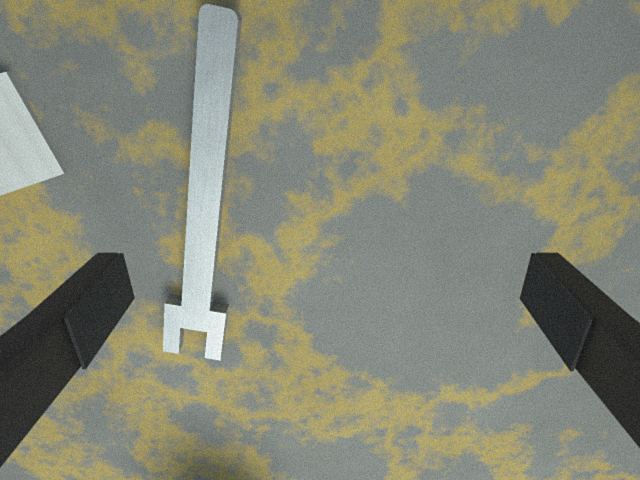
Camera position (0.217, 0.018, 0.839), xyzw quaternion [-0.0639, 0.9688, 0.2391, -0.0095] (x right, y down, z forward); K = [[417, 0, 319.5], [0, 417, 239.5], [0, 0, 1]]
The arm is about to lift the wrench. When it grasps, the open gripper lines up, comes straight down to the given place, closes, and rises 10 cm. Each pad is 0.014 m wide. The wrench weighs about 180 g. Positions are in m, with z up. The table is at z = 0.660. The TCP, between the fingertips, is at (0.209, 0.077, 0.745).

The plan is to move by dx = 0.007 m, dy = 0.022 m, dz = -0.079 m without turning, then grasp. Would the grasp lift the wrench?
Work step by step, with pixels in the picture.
Open fingertips: (188, 220) and (418, 220)
Their height above the table: 0.006 m
Way in: a finger hits the wrench at (186, 224).
Answer: No.

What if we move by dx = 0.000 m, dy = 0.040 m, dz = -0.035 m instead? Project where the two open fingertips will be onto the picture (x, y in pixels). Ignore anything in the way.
(176, 312) and (449, 312)

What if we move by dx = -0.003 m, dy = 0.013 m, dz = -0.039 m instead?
(186, 248) and (476, 248)

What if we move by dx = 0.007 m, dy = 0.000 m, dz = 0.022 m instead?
(53, 327) and (536, 328)

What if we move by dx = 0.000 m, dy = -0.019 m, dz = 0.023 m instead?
(74, 256) and (609, 256)

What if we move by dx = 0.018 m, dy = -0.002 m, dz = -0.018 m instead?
(93, 230) and (443, 230)
